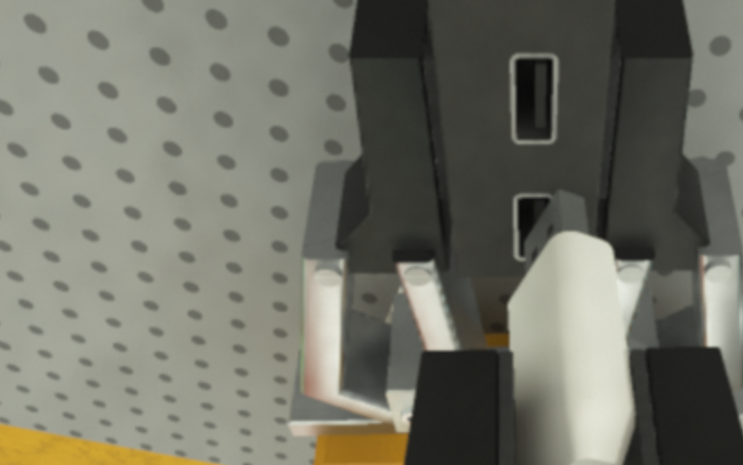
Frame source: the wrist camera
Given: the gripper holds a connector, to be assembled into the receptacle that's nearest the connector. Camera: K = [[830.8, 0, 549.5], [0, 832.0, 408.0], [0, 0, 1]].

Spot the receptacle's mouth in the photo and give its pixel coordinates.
[533, 228]
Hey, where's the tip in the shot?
[553, 220]
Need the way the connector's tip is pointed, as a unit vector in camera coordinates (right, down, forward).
[-0.06, -0.82, 0.57]
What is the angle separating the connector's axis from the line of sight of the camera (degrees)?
43
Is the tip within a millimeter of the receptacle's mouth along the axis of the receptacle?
yes
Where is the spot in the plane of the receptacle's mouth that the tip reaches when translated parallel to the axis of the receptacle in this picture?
[553, 219]
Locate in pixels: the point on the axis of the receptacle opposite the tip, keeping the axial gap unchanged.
[533, 229]
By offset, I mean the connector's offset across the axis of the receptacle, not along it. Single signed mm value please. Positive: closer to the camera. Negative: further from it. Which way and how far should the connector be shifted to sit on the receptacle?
-1.7
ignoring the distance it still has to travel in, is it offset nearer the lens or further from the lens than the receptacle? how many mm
nearer the lens, 1.7 mm
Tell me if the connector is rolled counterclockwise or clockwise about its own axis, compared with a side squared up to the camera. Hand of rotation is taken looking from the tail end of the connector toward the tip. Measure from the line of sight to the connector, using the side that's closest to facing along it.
clockwise
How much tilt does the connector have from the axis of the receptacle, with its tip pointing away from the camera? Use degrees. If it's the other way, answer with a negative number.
0
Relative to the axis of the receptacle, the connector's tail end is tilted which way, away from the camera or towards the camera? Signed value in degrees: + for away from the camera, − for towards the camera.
0
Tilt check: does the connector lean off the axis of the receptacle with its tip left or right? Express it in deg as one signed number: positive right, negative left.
-2
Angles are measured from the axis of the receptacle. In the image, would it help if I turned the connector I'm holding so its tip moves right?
Yes
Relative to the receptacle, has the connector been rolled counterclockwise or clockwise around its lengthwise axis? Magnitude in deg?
26° clockwise
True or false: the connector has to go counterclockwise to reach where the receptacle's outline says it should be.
True.
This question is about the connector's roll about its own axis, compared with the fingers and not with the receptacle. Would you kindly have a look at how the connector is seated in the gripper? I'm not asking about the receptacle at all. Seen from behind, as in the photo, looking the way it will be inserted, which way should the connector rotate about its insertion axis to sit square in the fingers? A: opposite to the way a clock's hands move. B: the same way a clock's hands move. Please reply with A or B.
A
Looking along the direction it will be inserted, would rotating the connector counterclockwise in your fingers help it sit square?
Yes
